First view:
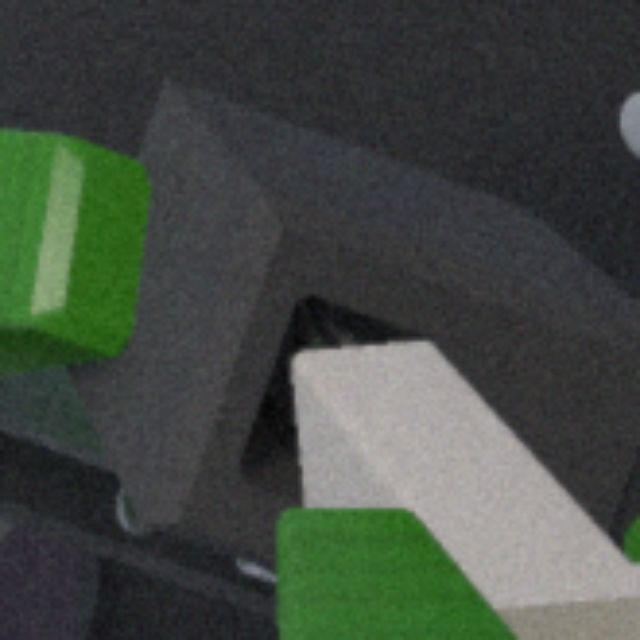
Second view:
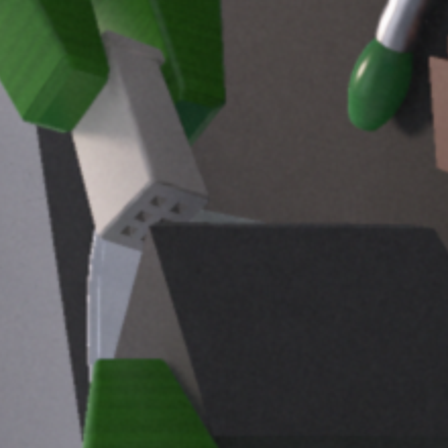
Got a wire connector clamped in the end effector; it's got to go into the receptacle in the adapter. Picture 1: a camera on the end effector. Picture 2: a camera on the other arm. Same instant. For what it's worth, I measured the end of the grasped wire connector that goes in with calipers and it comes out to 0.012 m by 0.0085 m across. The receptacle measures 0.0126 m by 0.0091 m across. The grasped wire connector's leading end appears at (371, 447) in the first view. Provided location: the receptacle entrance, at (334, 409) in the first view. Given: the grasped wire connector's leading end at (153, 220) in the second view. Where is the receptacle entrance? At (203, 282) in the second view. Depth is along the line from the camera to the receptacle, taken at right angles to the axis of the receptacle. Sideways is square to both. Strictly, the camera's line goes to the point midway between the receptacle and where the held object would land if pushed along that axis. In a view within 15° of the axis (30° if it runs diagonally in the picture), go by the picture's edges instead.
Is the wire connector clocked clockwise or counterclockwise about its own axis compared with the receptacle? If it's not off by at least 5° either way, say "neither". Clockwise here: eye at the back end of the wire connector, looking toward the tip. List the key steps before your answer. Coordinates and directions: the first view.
Across its tip, its midline runs from (298, 453) to (443, 440)
Matched to the receptacle, that would run from (302, 422) to (440, 472)
So it's rolled about 25° counterclockwise
Answer: Counterclockwise
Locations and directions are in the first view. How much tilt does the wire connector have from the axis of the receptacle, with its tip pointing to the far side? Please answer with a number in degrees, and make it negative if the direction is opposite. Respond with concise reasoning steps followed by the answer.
If it were straight, the wire connector would be seen about 36° from end-on
It's seen about 36° from end-on
Its back end leans 36 - 36 = 0°
Answer: 0
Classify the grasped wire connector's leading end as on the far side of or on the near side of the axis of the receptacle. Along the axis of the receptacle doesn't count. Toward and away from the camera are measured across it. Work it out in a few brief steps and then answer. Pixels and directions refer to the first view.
The first view: tip at (371, 447), receptacle at (334, 409)
The second view: tip at (153, 220), receptacle at (203, 282)
Let g be the gap along the axis, d the offset away from the first view's camera, and s the offset to the right in the first view
s ≈ 0.4 mm
In the first view it looks 2.5 mm out along the axis: 0.57 g + 0.82 d = 2.5
In the second view it looks 7.2 mm out along the axis: 0.86 g + 0.09 d - 0.49 s = 7.2
Solving: g = 8.9 mm, d = -3.2 mm
Answer: Near side
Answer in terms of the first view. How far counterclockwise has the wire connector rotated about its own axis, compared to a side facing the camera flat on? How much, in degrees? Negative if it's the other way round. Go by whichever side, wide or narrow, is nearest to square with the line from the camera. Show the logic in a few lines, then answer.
Across its tip, its midline runs from (298, 453) to (443, 440)
Square to the camera, that would run from (313, 491) to (428, 402)
So it's rolled about 32° clockwise
Answer: -32
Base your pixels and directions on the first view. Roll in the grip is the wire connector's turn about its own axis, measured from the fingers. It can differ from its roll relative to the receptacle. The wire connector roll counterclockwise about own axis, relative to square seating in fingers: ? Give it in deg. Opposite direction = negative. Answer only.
5
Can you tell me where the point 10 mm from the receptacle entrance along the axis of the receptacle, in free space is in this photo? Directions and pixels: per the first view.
(407, 507)
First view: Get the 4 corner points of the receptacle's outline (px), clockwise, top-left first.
(299, 290), (434, 339), (369, 528), (233, 478)
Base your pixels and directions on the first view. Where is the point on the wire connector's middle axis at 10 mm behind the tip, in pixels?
(456, 560)
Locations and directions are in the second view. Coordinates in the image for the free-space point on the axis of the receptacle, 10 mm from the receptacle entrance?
(175, 200)
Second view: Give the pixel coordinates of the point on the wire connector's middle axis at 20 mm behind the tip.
(112, 88)
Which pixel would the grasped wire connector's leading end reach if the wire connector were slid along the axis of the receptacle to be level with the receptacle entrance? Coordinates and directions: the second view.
(177, 294)
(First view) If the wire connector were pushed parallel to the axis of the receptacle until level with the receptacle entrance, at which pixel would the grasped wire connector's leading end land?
(308, 364)
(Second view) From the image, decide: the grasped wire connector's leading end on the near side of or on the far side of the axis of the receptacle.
Far side
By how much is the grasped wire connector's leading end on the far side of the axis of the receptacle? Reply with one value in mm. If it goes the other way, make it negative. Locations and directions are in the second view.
1.0
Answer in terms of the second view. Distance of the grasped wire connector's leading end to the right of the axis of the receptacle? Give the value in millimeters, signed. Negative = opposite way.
-3.1
